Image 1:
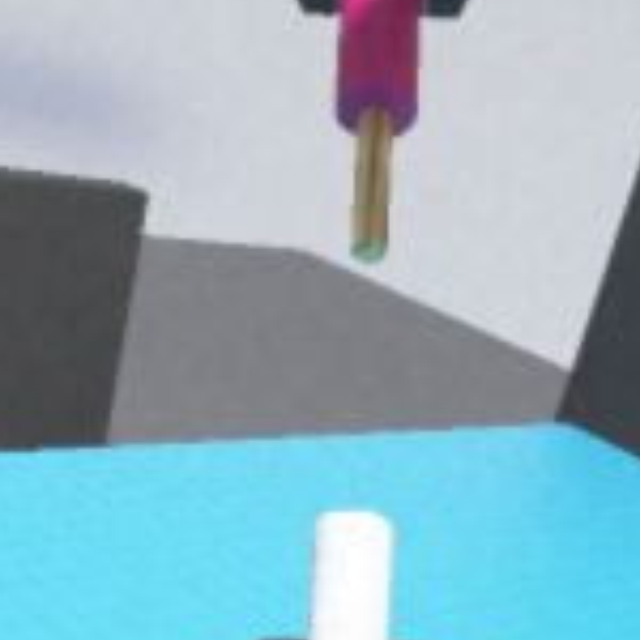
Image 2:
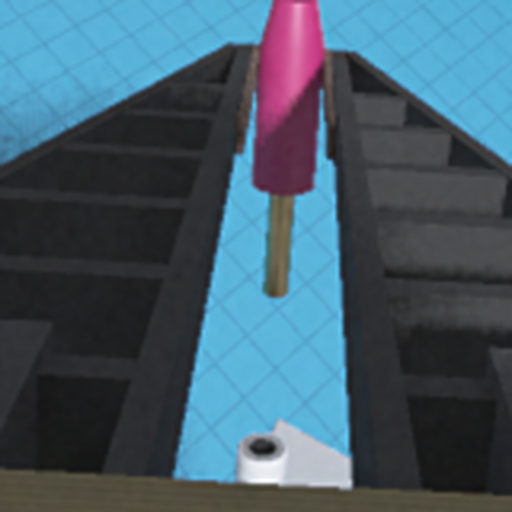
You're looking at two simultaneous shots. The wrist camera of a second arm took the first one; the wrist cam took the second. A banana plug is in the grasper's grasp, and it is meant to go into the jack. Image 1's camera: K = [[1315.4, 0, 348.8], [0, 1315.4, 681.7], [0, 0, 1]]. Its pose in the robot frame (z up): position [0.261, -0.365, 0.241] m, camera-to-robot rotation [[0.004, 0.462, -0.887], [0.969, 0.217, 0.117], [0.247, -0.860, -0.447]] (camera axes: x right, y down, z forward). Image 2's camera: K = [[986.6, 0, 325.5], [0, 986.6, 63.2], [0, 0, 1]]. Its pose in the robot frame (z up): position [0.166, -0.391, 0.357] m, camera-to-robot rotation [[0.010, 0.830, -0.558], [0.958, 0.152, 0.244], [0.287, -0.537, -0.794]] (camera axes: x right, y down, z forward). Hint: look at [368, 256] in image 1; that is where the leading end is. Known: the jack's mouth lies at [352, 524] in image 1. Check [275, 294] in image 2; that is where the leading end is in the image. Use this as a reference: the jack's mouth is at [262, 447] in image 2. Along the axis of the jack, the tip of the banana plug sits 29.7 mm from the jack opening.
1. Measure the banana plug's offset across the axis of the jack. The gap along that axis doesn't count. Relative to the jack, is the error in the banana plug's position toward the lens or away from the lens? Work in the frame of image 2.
Toward the lens

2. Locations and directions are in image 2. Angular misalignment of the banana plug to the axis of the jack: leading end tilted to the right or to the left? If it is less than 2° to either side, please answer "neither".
neither

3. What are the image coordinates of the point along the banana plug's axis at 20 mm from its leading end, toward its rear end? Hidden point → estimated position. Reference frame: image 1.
[376, 98]

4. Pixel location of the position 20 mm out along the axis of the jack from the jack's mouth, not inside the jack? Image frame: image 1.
[361, 353]

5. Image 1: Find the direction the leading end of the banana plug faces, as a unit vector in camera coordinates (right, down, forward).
[-0.05, 0.97, -0.23]

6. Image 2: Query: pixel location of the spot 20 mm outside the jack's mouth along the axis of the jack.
[270, 338]

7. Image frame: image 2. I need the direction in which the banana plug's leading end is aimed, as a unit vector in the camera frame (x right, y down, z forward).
[-0.07, 0.96, 0.26]

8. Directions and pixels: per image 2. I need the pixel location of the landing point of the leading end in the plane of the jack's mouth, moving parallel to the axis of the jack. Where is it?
[263, 462]

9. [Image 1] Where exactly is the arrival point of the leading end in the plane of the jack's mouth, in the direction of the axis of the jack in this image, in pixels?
[355, 511]
